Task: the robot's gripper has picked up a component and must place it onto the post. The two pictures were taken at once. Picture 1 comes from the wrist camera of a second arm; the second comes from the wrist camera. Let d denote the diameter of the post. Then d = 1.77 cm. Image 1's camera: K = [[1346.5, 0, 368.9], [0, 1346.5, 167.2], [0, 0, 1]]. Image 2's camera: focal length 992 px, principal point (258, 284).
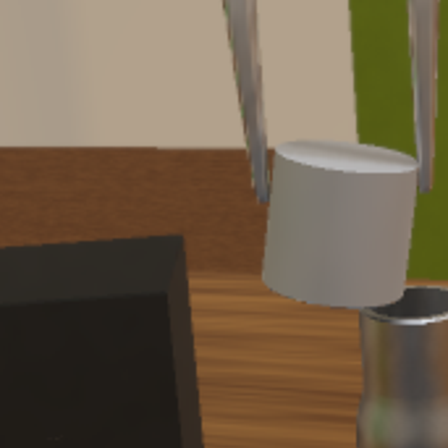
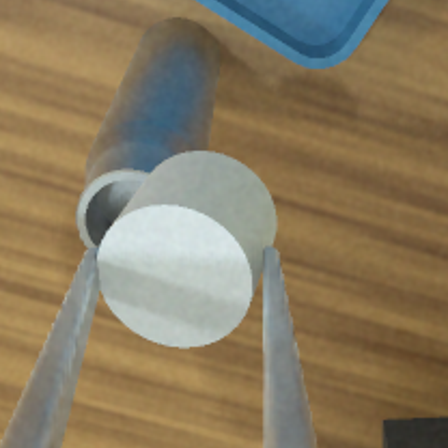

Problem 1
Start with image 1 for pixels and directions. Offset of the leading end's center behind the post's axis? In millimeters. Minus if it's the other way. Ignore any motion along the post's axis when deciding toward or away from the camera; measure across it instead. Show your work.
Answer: Image 1: leading end at (332, 285), post at (414, 302)
Image 2: leading end at (207, 217), post at (130, 222)
Let g be the gap along the axis, d the offset away from image 1's camera, and s the offset to the right in image 1
s ≈ -12.4 mm
In image 1 it looks 3.1 mm out along the axis: 0.95 g + 0.33 d + 0.01 s = 3.1
In image 2 it looks -4.1 mm out along the axis: 0.42 g + 0.86 d + 0.29 s = -4.1
Solving: g = 4.3 mm, d = -2.7 mm
Final answer: -2.7
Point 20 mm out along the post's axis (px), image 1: (407, 177)
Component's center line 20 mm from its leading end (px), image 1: (347, 158)
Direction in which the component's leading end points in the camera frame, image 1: [-0.11, 0.97, 0.21]
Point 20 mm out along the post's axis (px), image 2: (113, 279)
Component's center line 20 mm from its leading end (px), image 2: (174, 277)
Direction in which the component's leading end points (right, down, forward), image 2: [0.18, -0.47, 0.87]
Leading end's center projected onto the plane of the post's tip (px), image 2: (208, 206)
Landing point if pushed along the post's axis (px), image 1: (334, 312)
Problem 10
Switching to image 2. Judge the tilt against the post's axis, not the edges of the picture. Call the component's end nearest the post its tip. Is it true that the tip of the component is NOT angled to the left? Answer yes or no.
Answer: yes
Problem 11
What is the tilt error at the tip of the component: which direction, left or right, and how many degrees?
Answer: Right, 9°
